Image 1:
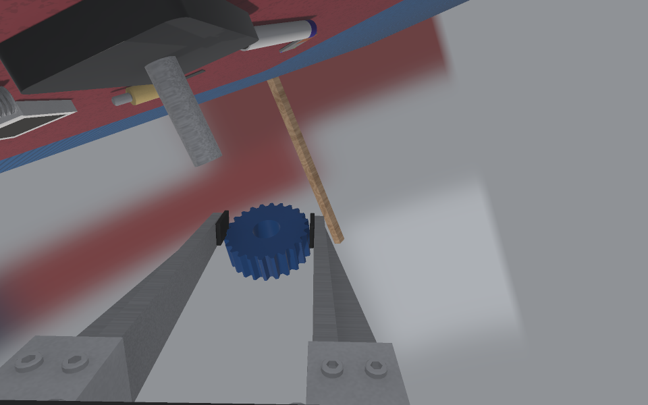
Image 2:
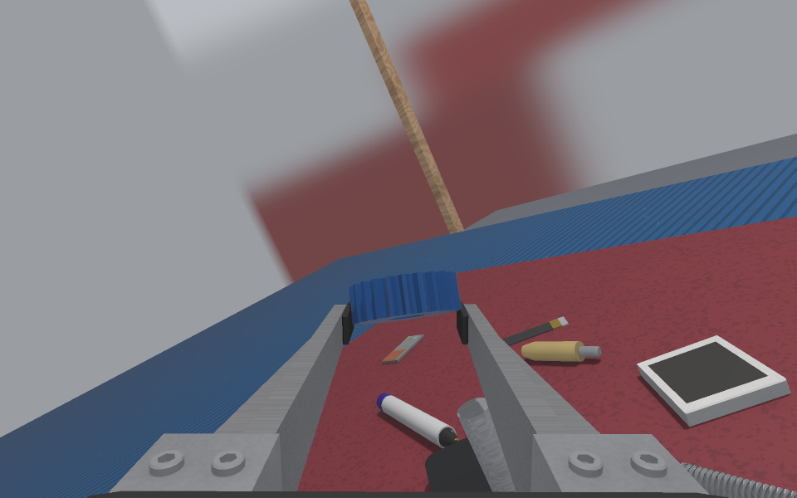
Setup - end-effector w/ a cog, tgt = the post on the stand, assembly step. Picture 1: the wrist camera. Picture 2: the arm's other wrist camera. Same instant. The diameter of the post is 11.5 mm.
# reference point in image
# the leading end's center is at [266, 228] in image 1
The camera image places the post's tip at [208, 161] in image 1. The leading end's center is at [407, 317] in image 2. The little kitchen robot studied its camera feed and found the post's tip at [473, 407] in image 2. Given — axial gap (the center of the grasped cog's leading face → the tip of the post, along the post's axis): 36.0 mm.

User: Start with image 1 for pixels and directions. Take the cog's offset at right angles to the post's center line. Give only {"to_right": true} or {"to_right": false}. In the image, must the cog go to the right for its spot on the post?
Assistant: {"to_right": false}
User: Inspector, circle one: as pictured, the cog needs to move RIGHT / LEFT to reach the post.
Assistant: Left
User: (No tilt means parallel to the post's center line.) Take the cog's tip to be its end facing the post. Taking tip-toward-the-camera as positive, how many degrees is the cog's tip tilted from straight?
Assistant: 24 degrees
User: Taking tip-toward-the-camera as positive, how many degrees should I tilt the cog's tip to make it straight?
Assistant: -24 degrees
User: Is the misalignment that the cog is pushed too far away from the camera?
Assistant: Yes
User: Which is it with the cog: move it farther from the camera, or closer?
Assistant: Move it closer to the camera, 2.6 mm.
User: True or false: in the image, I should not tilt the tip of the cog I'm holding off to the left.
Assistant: False
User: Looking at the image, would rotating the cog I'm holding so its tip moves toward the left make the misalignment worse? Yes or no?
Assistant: No
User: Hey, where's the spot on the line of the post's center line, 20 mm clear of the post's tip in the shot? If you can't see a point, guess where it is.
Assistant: [230, 206]
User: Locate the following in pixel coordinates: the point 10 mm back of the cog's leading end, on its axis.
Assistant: [270, 245]
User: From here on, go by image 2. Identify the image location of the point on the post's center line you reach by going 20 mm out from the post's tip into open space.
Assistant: [449, 355]
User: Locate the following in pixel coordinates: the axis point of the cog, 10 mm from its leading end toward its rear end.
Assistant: [403, 287]
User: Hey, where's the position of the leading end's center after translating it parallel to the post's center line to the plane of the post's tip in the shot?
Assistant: [449, 409]
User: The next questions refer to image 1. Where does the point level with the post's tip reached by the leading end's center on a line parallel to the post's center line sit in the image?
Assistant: [230, 151]
